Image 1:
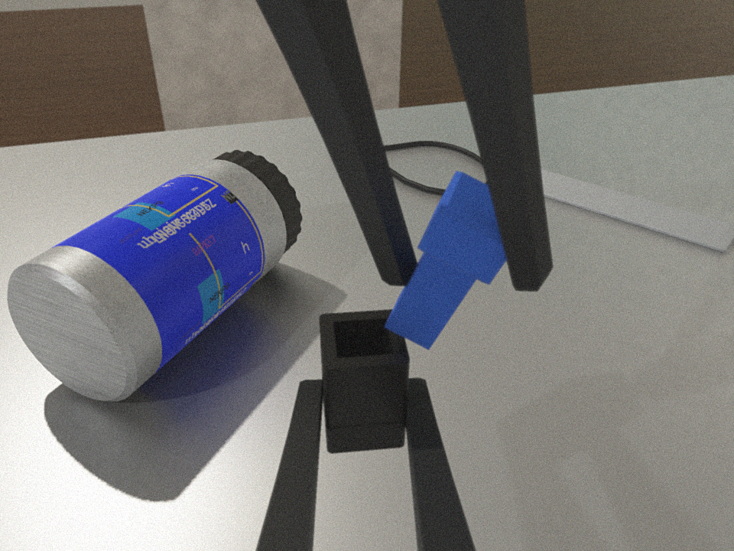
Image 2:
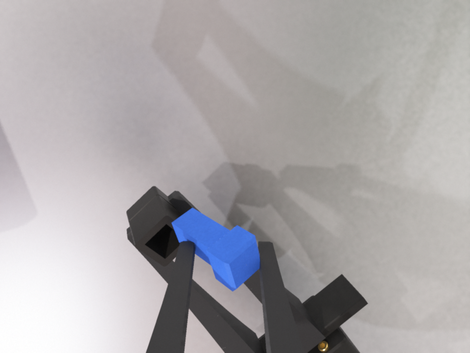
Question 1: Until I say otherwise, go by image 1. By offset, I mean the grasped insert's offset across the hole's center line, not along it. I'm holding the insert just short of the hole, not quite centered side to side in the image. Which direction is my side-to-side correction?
Leftward.
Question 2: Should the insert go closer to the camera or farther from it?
Closer
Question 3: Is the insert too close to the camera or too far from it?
Too far
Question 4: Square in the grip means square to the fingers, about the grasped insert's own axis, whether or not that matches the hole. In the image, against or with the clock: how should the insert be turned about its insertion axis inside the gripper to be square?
with the clock
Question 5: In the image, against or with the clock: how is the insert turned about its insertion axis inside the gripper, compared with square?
against the clock
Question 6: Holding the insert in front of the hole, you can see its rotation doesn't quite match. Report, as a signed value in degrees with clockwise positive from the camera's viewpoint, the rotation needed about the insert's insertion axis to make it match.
-25 degrees
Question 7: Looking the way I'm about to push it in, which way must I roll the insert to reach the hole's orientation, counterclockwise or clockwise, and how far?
Counterclockwise, 25°.
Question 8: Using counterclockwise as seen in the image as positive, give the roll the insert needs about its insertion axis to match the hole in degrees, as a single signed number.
25
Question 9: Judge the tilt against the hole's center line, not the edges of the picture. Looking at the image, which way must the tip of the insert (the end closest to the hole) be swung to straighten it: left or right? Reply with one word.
right
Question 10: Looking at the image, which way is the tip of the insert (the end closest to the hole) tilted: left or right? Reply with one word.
left
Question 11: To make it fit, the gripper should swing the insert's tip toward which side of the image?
Right
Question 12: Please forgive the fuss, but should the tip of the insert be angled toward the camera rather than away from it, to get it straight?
Yes
